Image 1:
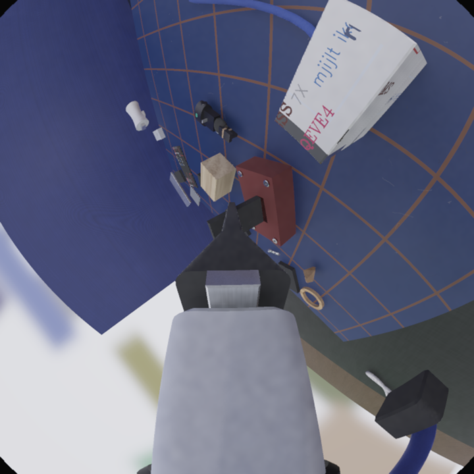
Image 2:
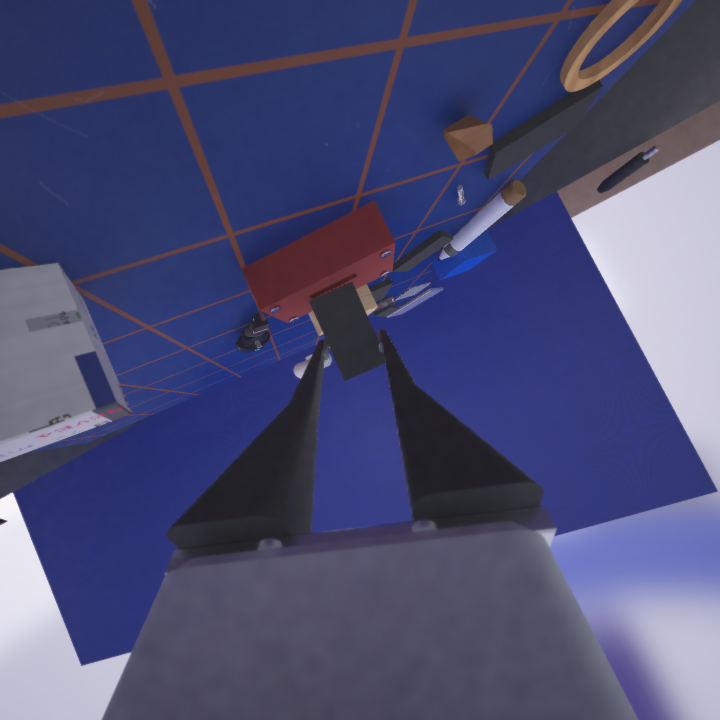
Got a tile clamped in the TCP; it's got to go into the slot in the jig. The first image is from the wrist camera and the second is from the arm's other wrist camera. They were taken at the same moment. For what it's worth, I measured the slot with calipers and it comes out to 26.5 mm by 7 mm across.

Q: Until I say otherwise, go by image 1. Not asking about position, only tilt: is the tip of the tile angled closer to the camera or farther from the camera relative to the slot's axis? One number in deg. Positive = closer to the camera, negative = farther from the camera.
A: 4
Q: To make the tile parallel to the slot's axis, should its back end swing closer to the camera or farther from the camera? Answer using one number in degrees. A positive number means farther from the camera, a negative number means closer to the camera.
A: -4
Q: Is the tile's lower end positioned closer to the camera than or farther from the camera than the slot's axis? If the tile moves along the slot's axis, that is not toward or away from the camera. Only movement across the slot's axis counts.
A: Closer
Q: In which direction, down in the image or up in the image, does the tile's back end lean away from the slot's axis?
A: Up
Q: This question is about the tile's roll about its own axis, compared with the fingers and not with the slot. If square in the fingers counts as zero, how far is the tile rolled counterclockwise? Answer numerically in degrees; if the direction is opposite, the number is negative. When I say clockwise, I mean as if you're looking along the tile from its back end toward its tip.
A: -4
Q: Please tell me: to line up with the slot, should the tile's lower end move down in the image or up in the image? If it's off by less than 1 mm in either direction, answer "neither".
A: Down
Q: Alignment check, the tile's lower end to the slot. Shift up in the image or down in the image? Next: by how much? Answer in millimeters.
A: Down, 2 mm
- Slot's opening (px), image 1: [262, 209]
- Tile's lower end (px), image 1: [260, 208]
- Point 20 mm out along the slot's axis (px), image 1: [245, 222]
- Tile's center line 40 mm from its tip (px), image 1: [219, 231]
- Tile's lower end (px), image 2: [331, 292]
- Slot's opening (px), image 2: [333, 286]
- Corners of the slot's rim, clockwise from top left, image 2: [309, 295], [355, 272], [356, 276], [312, 299]
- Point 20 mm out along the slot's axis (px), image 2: [349, 320]
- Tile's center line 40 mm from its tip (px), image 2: [361, 361]
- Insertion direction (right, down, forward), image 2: [-0.43, -0.90, 0.06]
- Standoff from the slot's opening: 2 mm
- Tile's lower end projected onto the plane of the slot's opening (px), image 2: [329, 288]
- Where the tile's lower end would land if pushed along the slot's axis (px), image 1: [262, 207]
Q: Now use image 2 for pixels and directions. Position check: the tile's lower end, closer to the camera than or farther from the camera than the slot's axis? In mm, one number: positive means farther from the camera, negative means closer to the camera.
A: 0
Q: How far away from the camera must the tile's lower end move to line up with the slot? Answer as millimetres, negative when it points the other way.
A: 0
